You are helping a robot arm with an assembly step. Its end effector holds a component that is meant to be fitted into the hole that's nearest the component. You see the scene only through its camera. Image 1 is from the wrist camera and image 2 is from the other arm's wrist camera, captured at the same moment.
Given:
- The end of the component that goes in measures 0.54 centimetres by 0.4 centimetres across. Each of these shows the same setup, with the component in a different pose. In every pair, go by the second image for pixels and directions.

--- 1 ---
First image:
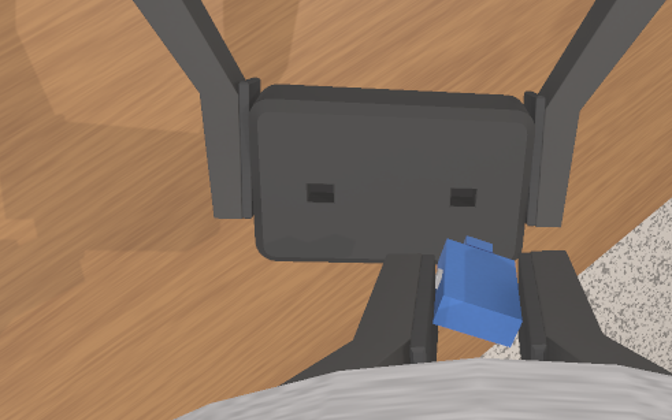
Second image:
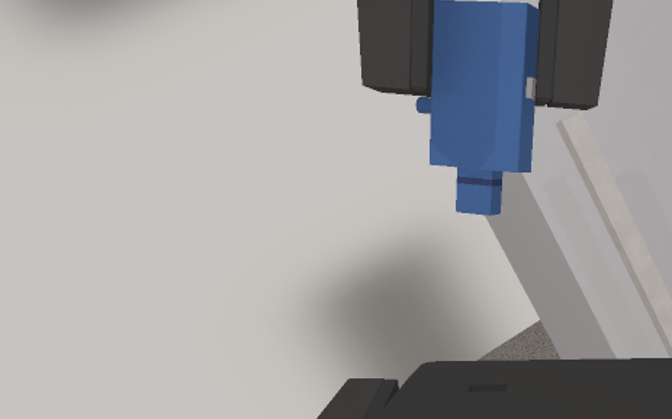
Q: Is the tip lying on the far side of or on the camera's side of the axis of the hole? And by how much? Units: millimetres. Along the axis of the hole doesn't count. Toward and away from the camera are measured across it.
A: 0 mm
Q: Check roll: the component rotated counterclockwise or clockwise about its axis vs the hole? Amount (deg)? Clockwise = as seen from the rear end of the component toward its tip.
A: 16 degrees clockwise
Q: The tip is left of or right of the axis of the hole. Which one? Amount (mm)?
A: 0 mm
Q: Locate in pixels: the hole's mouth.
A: (487, 387)
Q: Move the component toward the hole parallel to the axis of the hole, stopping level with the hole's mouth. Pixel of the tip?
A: (486, 387)

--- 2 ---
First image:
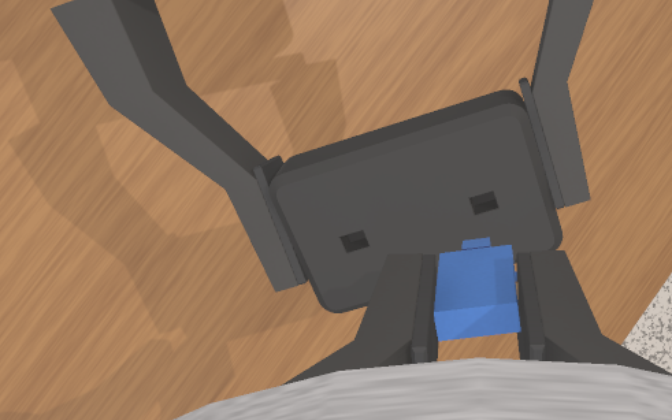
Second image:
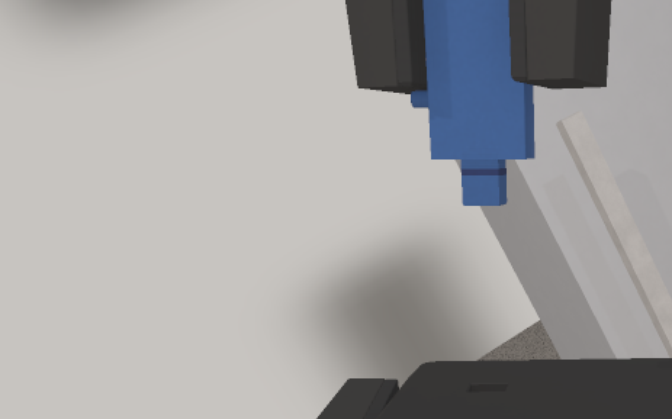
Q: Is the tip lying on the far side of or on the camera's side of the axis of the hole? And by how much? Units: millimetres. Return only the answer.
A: 2 mm to the camera's side
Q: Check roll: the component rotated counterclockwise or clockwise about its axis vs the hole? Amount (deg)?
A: 10 degrees clockwise
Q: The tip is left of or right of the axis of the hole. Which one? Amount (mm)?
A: 1 mm right
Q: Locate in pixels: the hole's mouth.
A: (487, 387)
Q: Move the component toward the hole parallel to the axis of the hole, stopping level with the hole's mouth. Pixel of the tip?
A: (493, 391)
